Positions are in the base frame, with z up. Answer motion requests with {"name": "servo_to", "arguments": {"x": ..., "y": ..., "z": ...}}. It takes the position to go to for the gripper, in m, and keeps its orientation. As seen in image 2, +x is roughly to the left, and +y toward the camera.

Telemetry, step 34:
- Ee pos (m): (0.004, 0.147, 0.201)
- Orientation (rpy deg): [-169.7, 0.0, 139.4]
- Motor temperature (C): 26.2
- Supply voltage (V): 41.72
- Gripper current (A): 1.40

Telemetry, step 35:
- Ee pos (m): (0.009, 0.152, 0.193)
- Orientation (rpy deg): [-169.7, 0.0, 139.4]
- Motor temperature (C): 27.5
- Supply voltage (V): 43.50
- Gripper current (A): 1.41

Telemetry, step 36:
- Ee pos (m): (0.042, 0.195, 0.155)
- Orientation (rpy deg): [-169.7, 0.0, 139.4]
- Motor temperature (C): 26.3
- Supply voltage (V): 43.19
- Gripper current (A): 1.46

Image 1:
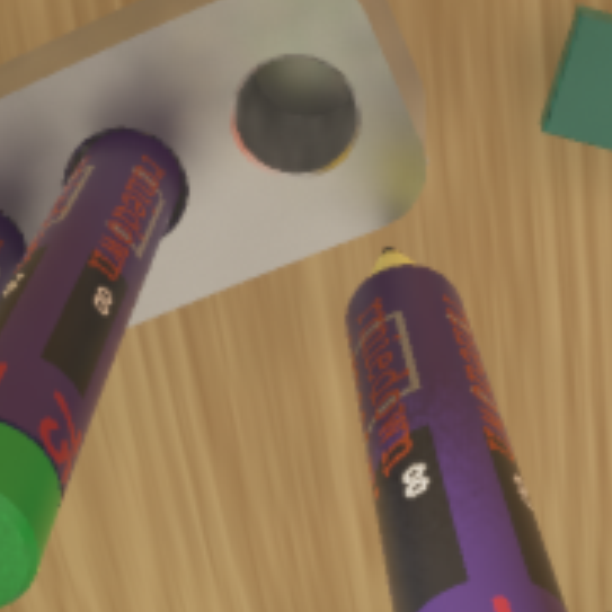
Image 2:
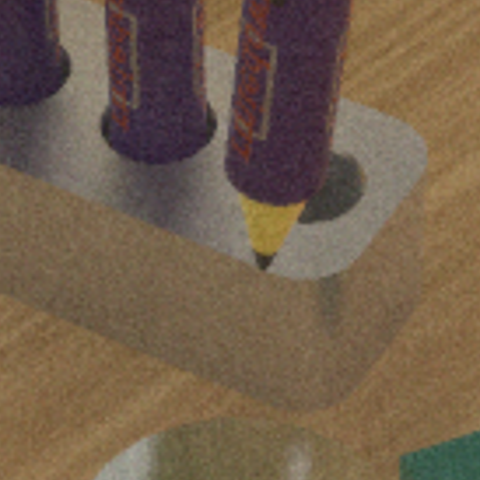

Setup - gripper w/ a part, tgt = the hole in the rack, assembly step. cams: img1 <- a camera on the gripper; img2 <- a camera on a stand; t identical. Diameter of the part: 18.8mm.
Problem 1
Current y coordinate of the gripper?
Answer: 0.195 m

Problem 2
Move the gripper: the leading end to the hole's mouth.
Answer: {"name": "servo_to", "arguments": {"x": 0.037, "y": 0.167, "z": 0.151}}
